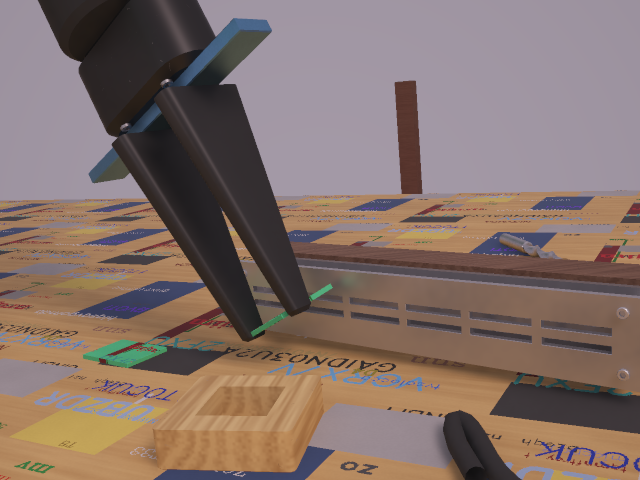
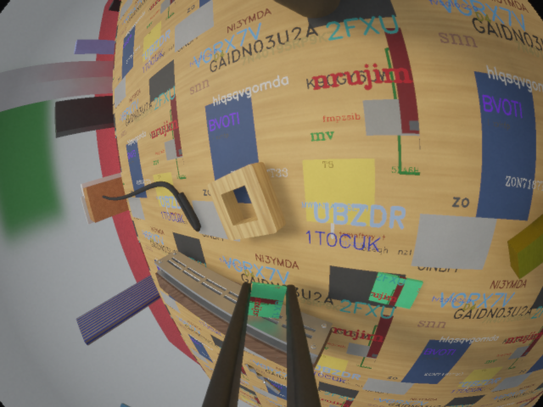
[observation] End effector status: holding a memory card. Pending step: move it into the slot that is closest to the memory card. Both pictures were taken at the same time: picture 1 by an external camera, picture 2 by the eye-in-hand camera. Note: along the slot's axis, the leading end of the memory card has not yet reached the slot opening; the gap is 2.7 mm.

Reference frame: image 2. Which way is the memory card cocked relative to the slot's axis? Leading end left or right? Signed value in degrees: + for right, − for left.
-6.8

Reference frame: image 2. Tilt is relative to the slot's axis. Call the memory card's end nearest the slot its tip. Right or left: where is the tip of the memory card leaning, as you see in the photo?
left

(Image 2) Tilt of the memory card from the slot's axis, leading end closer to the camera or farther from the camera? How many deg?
Closer, 6.4°

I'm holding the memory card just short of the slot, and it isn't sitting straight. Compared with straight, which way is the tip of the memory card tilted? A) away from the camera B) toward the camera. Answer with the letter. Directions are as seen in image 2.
B

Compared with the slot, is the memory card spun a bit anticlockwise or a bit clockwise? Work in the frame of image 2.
anticlockwise

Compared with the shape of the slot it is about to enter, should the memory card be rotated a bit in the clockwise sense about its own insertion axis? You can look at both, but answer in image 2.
Yes

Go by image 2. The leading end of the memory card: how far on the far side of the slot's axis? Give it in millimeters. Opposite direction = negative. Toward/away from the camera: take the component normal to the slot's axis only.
-1.4

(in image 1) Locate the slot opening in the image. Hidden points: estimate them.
[319, 296]

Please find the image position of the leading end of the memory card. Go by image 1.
[315, 295]

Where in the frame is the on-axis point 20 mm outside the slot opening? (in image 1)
[290, 308]

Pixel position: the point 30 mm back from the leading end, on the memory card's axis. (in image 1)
[269, 323]

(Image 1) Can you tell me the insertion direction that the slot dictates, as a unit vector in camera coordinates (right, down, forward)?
[0.61, -0.19, 0.77]

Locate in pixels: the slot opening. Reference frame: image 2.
[264, 316]

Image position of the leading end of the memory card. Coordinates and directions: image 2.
[263, 316]

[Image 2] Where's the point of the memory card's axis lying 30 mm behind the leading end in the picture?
[269, 287]

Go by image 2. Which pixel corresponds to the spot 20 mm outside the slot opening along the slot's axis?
[264, 300]

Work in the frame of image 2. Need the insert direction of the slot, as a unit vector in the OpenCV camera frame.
[-0.04, 0.93, 0.37]

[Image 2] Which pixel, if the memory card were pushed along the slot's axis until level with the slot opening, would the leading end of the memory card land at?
[263, 318]

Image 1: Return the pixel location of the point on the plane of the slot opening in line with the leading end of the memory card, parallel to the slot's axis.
[319, 293]
